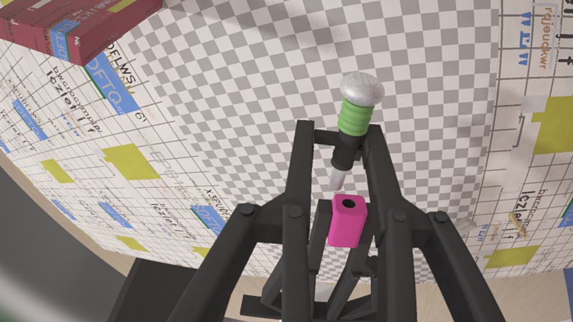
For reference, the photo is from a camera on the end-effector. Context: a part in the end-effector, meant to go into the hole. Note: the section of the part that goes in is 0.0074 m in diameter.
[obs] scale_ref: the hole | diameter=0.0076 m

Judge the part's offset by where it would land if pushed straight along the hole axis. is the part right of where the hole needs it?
no
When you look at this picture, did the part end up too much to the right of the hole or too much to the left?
left
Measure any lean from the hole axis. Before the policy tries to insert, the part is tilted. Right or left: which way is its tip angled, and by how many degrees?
Left, 5 degrees
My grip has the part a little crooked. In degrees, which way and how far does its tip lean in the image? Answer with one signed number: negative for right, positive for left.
5°
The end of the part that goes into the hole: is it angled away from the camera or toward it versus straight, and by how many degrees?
Away from the camera, 10°
